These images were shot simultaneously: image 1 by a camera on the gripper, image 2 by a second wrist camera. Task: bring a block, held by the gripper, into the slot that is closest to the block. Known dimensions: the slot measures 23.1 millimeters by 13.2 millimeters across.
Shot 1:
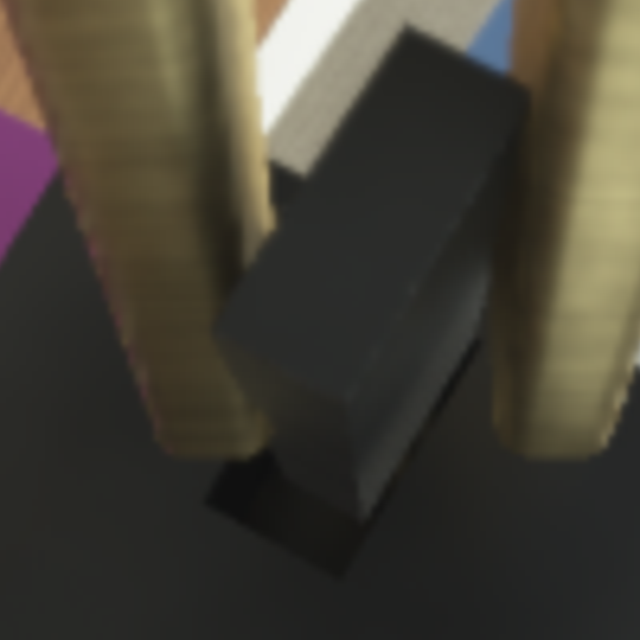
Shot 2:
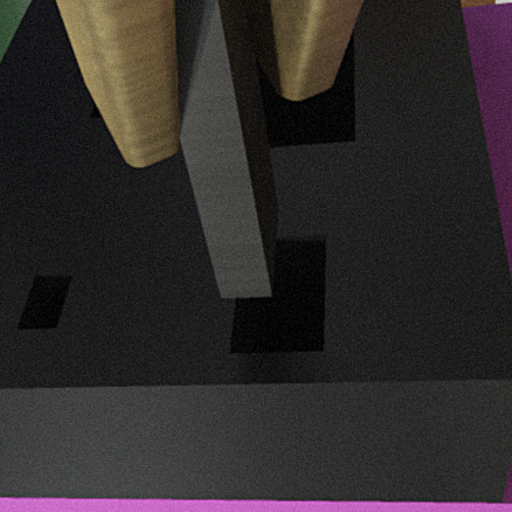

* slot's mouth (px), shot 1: (342, 420)
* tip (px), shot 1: (379, 407)
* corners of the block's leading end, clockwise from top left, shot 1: (396, 295), (473, 338), (363, 522), (286, 479)
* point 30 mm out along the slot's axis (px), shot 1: (329, 345)
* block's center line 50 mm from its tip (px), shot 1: (376, 219)
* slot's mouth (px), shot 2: (280, 290)
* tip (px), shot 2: (251, 253)
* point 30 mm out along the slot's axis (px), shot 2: (251, 120)
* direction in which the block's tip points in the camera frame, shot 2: [0.17, 0.63, 0.76]
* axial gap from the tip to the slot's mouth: 9 mm
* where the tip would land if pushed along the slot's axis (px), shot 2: (260, 297)
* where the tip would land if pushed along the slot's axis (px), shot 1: (380, 426)

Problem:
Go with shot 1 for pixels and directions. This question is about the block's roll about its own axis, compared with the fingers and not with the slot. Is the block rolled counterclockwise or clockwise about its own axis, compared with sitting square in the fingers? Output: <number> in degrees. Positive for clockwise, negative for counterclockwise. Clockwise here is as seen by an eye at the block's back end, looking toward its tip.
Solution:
30

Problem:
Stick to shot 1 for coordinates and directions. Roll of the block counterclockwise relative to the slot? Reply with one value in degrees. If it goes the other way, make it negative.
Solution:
0

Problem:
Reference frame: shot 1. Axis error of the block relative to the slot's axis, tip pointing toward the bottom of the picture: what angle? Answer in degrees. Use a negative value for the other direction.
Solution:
0

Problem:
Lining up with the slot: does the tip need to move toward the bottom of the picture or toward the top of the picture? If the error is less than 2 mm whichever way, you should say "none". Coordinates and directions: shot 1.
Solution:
none

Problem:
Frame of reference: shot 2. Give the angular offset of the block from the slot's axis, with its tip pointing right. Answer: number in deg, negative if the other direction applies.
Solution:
0
